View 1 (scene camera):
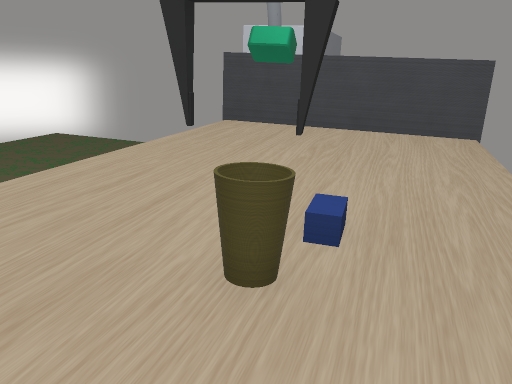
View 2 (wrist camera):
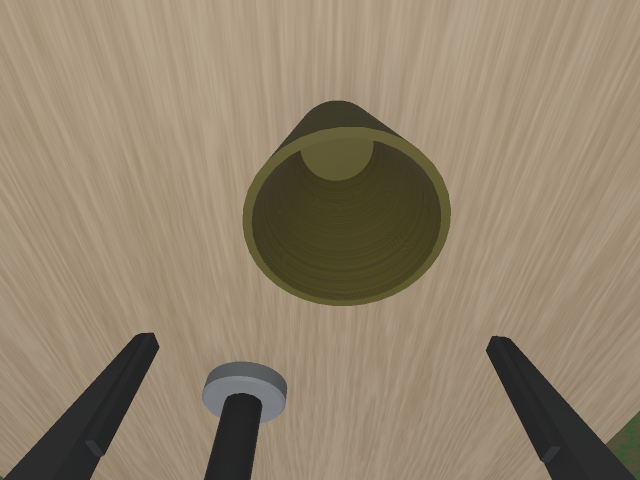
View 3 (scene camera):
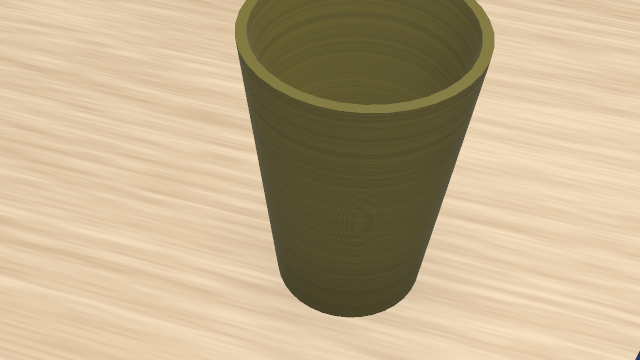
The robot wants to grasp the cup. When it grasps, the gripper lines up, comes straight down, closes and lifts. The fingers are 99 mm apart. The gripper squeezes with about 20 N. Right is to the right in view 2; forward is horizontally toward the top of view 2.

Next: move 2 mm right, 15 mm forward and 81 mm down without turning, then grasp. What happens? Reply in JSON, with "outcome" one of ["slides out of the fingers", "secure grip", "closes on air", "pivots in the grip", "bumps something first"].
{"outcome": "secure grip"}

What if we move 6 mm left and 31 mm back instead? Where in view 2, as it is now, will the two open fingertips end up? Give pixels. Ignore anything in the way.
(165, 397) and (446, 400)

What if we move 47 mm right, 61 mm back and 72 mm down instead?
(318, 311) and (487, 313)

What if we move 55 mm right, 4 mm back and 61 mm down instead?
(333, 238) and (549, 240)
